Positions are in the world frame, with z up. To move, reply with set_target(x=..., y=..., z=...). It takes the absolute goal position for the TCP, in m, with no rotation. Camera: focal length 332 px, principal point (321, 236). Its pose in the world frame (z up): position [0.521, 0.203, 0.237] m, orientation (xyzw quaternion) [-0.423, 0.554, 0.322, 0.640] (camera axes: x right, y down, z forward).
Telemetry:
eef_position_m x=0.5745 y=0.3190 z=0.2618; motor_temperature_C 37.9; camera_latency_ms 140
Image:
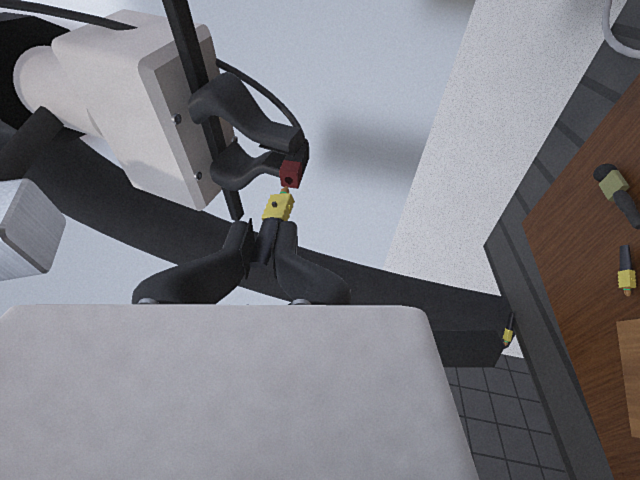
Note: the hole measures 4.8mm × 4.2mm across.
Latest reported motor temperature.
37.9 C

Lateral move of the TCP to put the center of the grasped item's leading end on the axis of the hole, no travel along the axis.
set_target(x=0.5738, y=0.3224, z=0.2629)
